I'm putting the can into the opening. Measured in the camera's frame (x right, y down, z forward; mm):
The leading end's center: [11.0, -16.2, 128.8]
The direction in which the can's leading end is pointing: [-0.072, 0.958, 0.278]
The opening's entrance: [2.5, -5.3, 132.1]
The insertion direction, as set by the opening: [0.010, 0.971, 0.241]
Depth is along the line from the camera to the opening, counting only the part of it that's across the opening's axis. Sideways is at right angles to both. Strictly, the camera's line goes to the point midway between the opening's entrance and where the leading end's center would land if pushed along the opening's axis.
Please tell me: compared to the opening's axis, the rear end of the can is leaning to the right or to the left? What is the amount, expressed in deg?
right, 5°
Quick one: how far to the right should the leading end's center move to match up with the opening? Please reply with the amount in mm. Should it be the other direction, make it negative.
-8.6
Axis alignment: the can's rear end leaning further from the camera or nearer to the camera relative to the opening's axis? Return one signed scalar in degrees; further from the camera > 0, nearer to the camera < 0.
-2
